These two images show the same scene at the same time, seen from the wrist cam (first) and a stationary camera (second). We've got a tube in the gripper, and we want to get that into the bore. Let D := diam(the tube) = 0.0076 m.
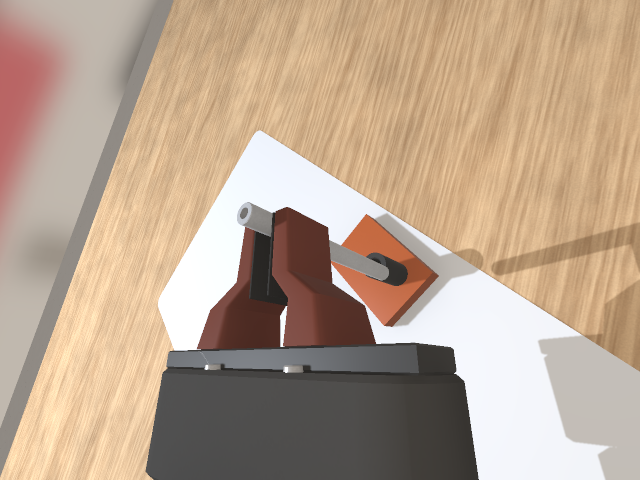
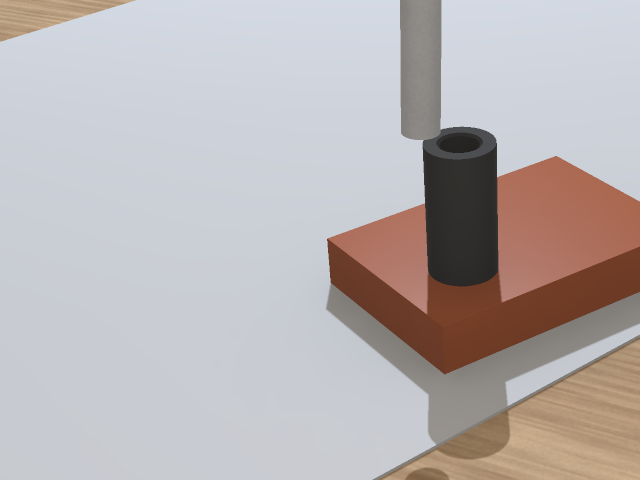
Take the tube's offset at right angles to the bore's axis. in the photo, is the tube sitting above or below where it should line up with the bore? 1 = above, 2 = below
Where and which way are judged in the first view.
2

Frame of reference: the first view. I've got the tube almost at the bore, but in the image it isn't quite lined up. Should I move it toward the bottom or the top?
top

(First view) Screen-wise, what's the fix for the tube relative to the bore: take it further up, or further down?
Take it further up on the screen.

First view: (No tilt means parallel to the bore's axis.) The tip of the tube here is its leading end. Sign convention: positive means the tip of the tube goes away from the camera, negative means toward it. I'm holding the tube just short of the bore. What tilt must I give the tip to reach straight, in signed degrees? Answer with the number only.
1.9

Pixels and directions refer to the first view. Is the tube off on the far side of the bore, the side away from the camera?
No

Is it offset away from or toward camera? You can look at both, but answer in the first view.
Toward

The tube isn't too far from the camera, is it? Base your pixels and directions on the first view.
No, it isn't.
